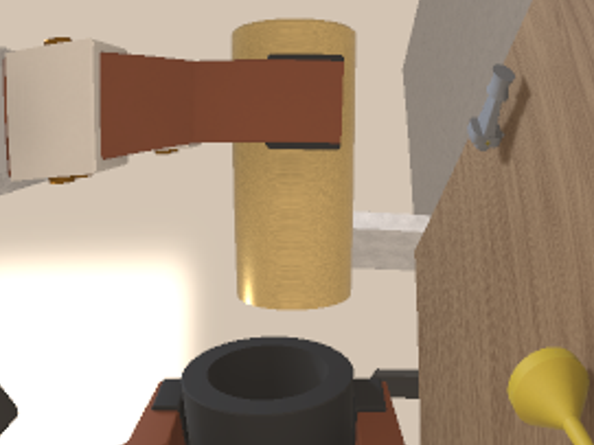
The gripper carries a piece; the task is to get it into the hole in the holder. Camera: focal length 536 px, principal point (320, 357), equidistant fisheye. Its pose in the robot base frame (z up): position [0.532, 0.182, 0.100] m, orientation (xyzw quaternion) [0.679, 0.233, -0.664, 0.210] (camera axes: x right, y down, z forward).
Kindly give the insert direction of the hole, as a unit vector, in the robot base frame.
[0.20, -0.98, -0.04]

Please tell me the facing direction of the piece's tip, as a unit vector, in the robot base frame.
[0.22, -0.98, -0.03]

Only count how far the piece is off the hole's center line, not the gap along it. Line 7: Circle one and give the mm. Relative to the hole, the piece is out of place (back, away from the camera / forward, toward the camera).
Forward, toward the camera, 3 mm

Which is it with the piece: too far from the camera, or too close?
Too close to the camera, 3 mm.

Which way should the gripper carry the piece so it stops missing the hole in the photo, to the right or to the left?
It should carry it to the left.

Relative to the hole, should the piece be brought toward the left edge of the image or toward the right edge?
It should be brought toward the left edge.

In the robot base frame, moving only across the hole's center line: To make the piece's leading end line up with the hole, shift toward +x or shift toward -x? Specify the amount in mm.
-x, 3 mm

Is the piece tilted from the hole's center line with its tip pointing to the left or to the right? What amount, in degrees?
left, 1°

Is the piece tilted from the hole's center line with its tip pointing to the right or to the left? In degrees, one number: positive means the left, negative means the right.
1
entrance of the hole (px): (267, 369)
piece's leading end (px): (294, 291)
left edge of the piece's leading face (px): (237, 293)
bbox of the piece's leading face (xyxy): [237, 277, 350, 310]
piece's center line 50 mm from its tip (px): (293, 81)
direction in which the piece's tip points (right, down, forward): [-0.01, 0.91, 0.41]
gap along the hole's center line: 22 mm
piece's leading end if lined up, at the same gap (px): (263, 288)
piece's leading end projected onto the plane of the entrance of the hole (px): (295, 374)
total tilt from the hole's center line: 1°
